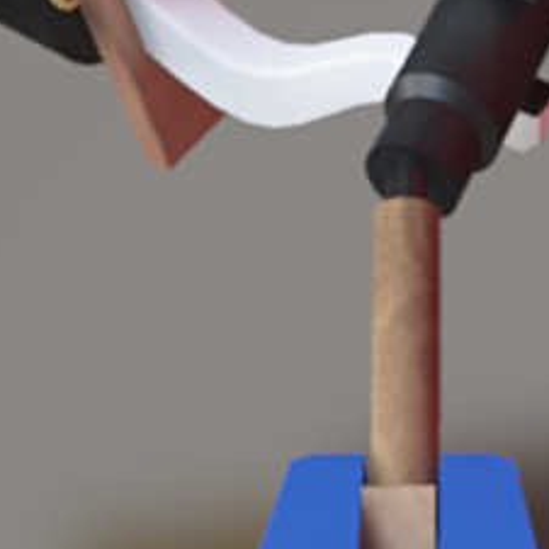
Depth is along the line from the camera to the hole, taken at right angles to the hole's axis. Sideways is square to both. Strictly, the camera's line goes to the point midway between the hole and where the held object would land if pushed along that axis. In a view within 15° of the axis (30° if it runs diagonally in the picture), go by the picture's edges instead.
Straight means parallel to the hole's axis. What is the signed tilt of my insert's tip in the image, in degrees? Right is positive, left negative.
-25°
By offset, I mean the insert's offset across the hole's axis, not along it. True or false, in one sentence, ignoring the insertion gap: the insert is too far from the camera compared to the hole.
False, it is not too far from the camera.
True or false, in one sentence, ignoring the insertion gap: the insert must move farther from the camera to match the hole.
True, it must move farther from the camera.
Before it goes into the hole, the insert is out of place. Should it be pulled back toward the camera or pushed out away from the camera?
Pushed out
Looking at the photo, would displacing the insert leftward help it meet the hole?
No
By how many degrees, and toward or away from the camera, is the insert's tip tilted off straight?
7 degrees, toward the camera.
